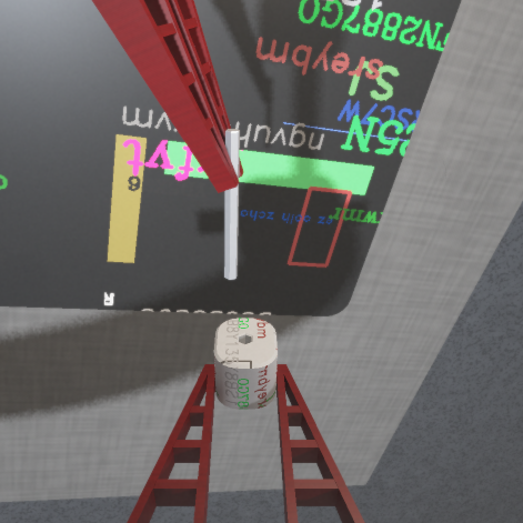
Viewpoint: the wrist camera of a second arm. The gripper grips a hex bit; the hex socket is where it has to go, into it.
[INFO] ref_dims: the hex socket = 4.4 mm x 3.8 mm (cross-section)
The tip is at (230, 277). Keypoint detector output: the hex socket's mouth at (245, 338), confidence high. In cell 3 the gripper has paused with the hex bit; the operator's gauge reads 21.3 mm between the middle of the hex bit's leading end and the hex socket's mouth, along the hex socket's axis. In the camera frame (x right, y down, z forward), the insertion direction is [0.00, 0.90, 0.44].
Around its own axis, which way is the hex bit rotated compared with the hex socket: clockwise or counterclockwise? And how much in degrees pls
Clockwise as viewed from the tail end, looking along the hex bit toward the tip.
Hard to tell from this view: probably between 28° clockwise and 4° counterclockwise. A closer look or another angle would help.

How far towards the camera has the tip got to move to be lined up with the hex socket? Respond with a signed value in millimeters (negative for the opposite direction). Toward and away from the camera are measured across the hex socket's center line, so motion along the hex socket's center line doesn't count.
-0.2

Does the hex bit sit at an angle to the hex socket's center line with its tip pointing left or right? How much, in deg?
1° left

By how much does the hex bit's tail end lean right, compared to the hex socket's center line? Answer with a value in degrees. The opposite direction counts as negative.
1

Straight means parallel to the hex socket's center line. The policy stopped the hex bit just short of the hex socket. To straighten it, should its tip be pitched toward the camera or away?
Its tip should be pitched away from the camera.
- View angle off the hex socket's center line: 50°
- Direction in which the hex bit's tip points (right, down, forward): [-0.02, 0.92, 0.40]

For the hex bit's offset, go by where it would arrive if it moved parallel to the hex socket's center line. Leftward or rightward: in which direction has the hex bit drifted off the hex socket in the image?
Leftward

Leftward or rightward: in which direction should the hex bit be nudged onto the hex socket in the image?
Rightward
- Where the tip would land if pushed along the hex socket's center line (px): (231, 339)
